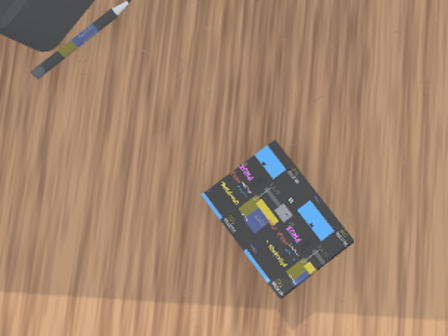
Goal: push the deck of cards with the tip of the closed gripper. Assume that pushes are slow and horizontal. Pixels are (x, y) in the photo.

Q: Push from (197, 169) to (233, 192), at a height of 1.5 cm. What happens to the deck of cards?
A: It slides along with almost no turn.
